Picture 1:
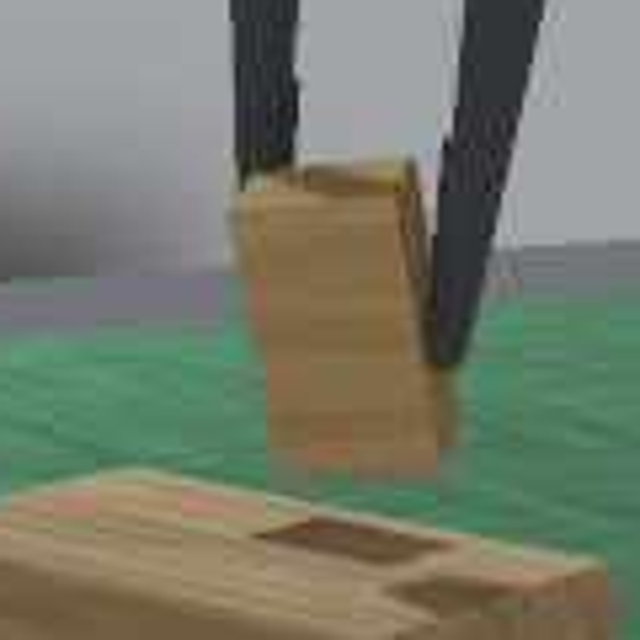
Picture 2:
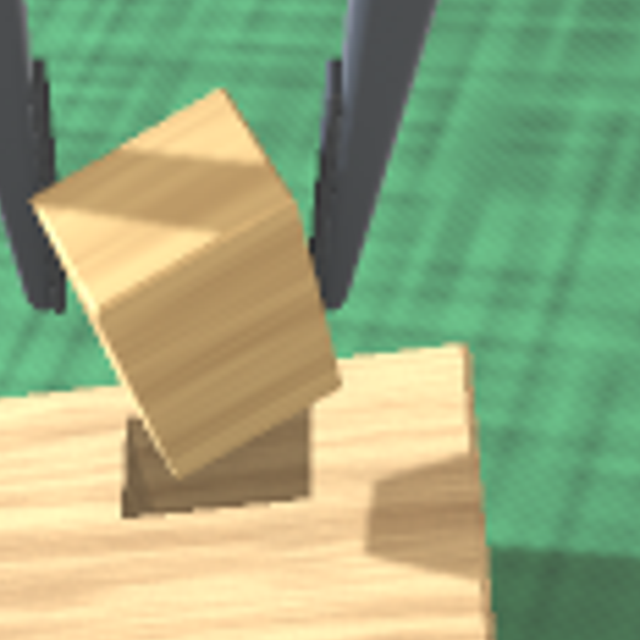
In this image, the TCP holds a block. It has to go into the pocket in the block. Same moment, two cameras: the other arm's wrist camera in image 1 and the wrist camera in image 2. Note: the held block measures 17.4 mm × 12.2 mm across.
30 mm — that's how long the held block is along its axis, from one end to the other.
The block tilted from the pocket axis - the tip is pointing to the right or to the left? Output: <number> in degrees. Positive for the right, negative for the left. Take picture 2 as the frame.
+4

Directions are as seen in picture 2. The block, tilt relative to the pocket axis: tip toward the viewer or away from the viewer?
Away

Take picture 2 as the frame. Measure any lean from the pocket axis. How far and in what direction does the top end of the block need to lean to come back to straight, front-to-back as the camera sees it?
16° away from the camera

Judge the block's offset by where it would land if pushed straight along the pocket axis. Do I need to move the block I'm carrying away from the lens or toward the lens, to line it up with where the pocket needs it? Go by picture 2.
I need to move it away from the lens.

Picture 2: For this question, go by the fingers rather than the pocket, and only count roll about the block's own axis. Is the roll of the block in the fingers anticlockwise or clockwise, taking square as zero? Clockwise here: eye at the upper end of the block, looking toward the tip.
Anticlockwise

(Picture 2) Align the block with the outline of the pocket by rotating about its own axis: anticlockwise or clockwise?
Clockwise

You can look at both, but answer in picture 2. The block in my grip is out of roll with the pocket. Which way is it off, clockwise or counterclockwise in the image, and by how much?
Counterclockwise, by 25°.
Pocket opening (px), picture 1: (352, 541)
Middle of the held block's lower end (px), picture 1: (371, 452)
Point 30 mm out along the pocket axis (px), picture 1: (359, 263)
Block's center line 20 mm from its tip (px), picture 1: (339, 277)
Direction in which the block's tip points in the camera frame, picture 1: [0.18, 0.92, 0.34]
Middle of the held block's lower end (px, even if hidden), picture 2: (230, 385)
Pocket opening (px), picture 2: (216, 456)
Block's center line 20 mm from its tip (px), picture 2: (186, 269)
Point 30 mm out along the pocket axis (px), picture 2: (158, 212)
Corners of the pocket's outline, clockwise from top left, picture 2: (126, 417), (310, 395), (312, 498), (121, 519)
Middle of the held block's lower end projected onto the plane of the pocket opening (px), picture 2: (247, 461)
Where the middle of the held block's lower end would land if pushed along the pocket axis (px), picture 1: (369, 547)

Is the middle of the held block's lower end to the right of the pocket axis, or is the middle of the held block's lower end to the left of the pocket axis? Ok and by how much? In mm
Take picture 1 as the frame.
1.8 mm right

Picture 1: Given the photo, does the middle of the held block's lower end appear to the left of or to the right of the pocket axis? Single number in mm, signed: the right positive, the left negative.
+1.8
